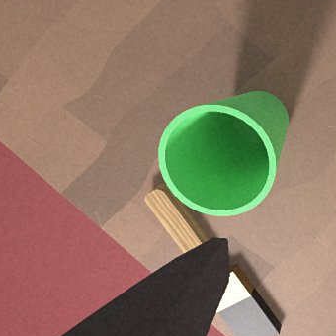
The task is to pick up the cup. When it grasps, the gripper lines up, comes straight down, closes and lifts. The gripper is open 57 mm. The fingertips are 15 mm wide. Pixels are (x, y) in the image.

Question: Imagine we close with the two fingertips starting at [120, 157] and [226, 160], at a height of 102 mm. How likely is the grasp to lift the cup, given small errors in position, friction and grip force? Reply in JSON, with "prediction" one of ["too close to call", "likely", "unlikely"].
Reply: {"prediction": "too close to call"}
